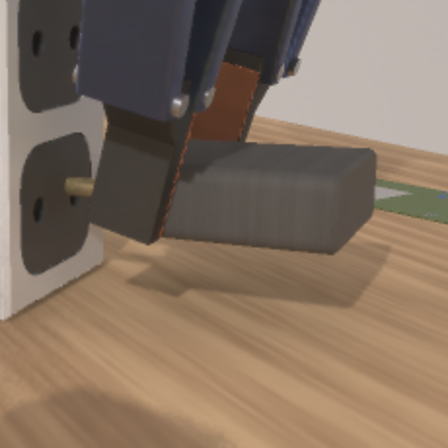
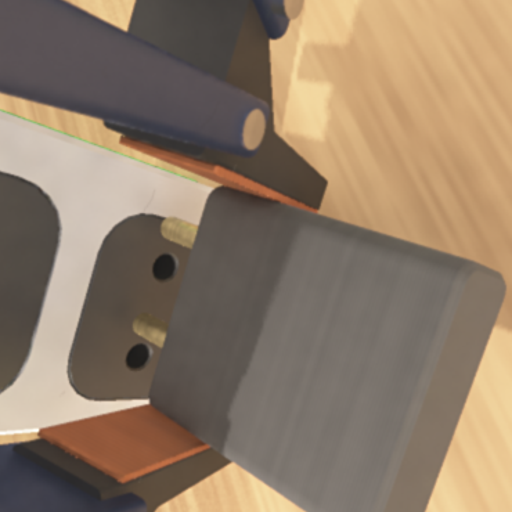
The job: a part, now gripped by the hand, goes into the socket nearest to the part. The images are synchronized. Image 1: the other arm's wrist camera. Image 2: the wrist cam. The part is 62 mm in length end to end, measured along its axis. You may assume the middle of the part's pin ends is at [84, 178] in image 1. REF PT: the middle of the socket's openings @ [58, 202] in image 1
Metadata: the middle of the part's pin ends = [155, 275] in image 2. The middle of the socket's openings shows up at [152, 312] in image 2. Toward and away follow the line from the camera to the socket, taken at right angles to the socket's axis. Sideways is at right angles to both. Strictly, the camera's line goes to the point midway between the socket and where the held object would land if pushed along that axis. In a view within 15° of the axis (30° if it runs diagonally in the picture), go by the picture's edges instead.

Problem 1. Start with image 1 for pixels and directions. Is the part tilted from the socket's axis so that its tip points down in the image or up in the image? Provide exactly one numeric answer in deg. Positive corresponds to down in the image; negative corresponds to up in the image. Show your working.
Tip at [84, 178]
50 mm back along its center line: [297, 194]
If it were straight, that would be at [297, 196]
The difference has a component of 1.4 px up in the image
At about 4.65 px/mm, that's 1.4 / 4.65 = 0.3 mm
Its tail end leans asin(0.3 / 50) = 0° that way
Final answer: 0

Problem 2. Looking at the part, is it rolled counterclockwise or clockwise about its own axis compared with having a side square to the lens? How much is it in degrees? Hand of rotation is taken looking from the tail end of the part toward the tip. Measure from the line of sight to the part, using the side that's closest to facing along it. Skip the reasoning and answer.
12° counterclockwise

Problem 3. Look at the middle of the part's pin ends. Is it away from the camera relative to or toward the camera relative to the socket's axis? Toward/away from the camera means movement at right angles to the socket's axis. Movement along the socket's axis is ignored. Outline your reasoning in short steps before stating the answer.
Image 1: tip at [84, 178], socket at [58, 202]
Image 2: tip at [155, 275], socket at [152, 312]
Let g be the gap along the axis, d the offset away from image 1's camera, and s the offset downward in image 1
s ≈ -6.1 mm
In image 1 it looks 5.7 mm out along the axis: 0.9 g + 0.43 d + 0.01 s = 5.7
In image 2 it looks -6.4 mm across the axis (down is positive): -1.0 d - 0.09 s = -6.4
Solving: g = 3.1 mm, d = 6.9 mm
Final answer: Away
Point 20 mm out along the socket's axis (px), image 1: [137, 209]
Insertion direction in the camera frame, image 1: [-0.85, -0.10, 0.52]
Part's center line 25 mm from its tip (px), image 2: [245, 318]
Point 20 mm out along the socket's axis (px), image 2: [218, 348]
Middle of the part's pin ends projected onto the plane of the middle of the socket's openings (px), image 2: [145, 270]
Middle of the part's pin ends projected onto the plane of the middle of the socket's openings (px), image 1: [72, 177]

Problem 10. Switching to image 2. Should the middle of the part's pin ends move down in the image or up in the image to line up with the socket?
Down

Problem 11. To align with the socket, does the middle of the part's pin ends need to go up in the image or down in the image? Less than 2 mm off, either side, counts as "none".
Down
